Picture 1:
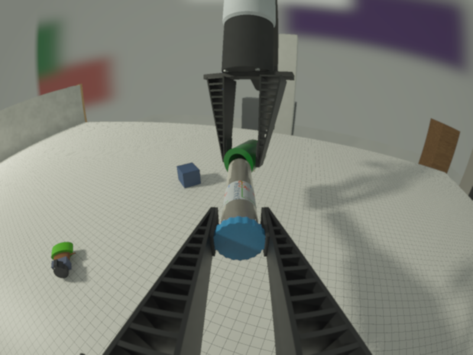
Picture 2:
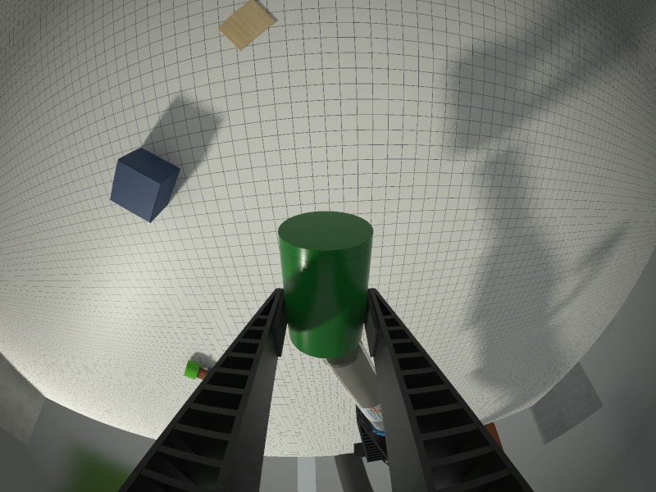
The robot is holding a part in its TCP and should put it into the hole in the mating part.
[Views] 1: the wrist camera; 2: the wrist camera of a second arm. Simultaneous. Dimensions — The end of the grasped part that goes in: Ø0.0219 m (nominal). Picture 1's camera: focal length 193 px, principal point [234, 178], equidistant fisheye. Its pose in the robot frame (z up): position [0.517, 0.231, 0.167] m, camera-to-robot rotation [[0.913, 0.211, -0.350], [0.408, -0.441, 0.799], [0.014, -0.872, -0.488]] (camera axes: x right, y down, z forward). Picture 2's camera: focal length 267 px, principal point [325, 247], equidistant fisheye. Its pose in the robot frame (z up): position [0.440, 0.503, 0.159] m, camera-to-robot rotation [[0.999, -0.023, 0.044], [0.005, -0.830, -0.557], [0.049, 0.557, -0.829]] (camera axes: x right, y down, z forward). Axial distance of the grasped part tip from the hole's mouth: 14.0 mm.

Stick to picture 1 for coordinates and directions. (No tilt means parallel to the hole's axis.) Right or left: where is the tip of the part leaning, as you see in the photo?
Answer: left
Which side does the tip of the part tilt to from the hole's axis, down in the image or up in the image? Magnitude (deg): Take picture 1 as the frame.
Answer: 1° up
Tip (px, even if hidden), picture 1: [239, 169]
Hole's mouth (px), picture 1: [238, 163]
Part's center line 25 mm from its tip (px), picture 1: [239, 179]
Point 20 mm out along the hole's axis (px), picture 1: [230, 169]
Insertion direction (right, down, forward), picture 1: [0.40, -0.35, 0.84]
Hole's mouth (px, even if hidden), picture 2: [325, 330]
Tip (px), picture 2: [341, 348]
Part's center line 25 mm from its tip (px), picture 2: [356, 373]
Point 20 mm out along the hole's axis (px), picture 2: [325, 356]
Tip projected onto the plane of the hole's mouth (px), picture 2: [342, 329]
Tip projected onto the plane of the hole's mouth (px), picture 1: [244, 164]
